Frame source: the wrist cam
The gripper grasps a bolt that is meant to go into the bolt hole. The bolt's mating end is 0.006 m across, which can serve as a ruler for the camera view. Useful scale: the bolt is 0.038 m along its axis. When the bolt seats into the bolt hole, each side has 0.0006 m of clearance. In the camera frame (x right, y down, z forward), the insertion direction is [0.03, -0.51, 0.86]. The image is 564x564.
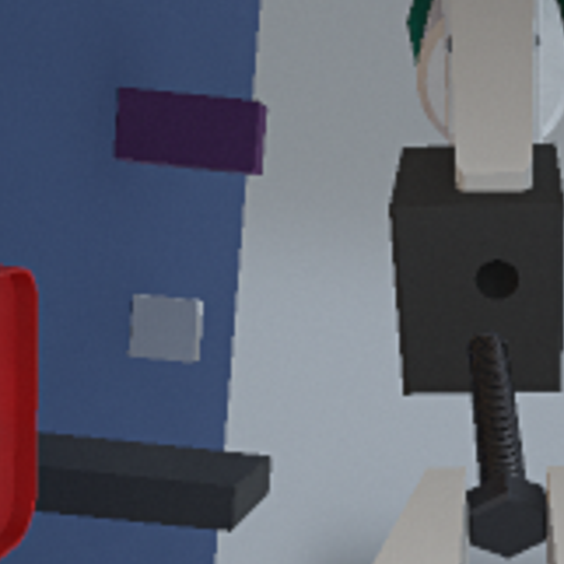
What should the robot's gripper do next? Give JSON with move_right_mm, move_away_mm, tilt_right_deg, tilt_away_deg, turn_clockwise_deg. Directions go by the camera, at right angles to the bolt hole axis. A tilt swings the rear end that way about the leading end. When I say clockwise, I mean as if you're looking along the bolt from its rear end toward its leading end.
{"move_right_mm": 1.6, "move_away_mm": 0.2, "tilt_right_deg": -4, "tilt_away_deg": -5, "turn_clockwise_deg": 0}

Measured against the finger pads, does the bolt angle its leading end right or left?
Left

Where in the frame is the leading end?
(487, 346)

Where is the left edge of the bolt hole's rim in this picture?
(475, 280)

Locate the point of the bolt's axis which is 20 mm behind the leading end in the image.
(497, 431)

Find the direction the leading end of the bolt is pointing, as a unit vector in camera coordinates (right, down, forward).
[-0.04, -0.58, 0.82]

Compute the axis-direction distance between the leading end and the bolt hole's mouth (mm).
23

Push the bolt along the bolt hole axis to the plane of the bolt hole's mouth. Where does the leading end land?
(487, 279)

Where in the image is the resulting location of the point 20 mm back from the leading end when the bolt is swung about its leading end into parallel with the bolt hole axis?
(486, 421)
